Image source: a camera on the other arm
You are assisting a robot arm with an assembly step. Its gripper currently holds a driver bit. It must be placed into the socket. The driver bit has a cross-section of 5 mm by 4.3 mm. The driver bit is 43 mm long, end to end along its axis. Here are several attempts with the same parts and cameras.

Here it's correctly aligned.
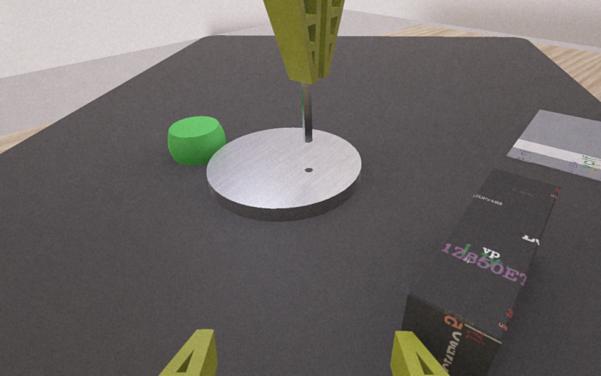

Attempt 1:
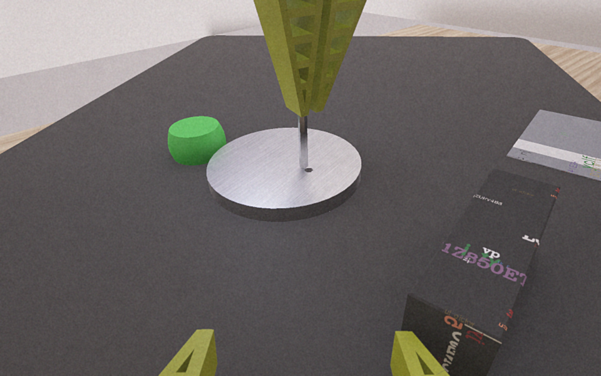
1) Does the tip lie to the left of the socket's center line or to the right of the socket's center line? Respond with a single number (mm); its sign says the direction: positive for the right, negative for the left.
-2.8

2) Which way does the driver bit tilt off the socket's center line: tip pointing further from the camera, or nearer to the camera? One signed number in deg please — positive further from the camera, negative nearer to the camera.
-3

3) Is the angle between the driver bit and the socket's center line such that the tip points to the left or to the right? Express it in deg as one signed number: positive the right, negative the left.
-1

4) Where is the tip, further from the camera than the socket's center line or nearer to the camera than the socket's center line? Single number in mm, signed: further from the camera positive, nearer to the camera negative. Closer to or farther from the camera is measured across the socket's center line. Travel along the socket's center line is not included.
2.2
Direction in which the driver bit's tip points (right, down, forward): [0.03, 0.85, 0.53]
